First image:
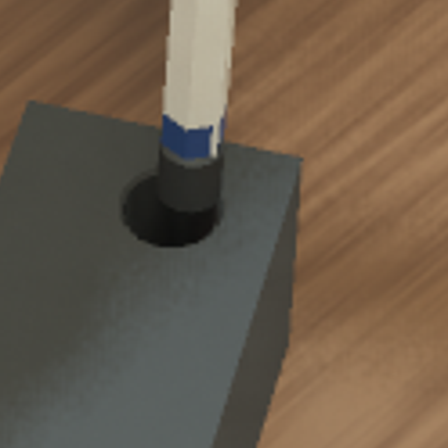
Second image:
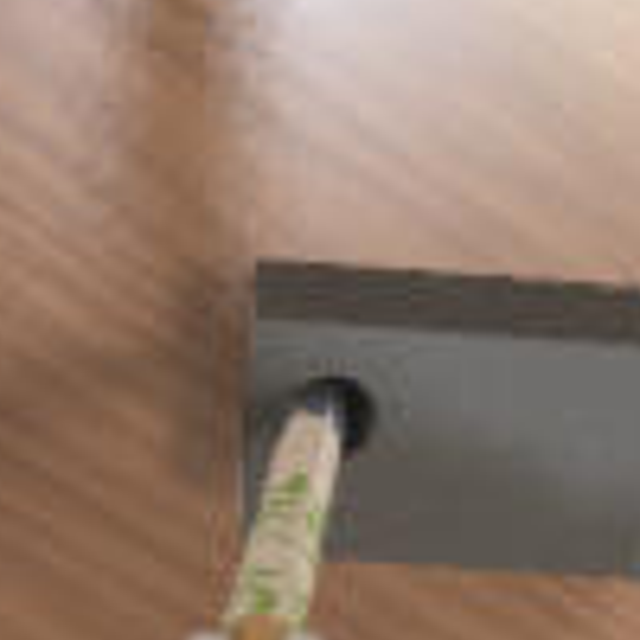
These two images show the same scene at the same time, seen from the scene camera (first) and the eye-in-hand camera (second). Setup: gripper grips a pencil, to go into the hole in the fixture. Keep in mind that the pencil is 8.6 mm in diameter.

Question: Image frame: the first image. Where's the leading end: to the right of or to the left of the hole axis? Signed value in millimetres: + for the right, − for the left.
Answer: 2.2

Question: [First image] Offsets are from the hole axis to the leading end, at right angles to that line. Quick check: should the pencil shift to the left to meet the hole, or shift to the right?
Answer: It should shift to the left.

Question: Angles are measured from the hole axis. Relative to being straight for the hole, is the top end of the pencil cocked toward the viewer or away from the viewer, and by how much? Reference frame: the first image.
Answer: Away from the viewer, 5.8°

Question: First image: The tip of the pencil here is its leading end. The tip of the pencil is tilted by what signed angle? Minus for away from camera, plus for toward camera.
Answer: +5.8°

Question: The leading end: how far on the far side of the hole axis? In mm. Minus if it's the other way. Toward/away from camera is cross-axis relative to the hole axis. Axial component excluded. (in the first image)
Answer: 1.9

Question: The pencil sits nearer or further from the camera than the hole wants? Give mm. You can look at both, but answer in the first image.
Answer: Further, 1.9 mm.

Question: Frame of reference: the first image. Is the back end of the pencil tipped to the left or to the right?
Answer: right

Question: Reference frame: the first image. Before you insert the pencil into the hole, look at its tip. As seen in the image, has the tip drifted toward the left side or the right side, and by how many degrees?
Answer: The left side, 1.7 degrees

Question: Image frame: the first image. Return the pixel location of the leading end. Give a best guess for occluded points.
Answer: (188, 194)

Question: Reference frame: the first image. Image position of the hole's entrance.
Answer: (171, 207)

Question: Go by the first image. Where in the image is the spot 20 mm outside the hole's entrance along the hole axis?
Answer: (174, 111)

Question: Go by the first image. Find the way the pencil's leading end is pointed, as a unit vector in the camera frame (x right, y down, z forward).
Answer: [-0.03, 0.63, 0.78]

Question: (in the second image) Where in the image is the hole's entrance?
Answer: (333, 418)

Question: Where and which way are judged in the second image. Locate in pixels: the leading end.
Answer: (319, 407)

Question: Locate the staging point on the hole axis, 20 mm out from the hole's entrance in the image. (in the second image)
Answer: (338, 460)

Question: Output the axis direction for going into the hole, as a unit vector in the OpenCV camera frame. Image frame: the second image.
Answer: [0.00, -0.35, 0.94]

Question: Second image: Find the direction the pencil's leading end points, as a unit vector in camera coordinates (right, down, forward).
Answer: [0.10, -0.34, 0.94]

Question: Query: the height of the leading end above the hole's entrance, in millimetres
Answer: 0.5 mm

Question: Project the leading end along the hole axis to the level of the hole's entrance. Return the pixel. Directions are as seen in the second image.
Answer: (318, 406)

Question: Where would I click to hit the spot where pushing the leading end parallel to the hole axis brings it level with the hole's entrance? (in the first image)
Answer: (188, 196)

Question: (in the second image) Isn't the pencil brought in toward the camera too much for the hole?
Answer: Yes

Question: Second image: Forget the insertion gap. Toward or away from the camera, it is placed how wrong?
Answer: Too much toward the camera
